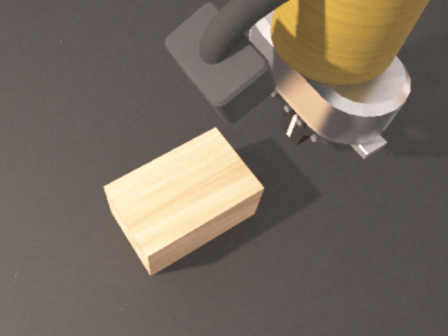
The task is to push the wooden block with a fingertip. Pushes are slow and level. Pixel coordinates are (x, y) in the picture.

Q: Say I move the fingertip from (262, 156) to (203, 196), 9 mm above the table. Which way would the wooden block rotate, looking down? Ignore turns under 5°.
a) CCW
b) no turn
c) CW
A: b
